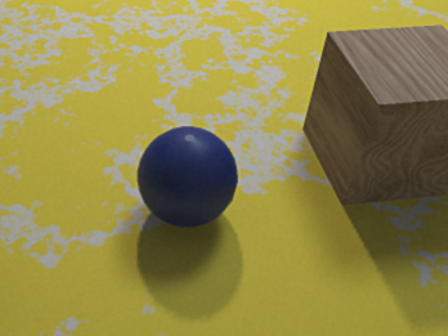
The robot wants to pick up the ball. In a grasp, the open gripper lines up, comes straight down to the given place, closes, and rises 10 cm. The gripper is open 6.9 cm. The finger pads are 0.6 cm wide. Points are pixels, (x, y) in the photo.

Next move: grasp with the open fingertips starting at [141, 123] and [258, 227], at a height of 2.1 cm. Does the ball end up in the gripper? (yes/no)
yes
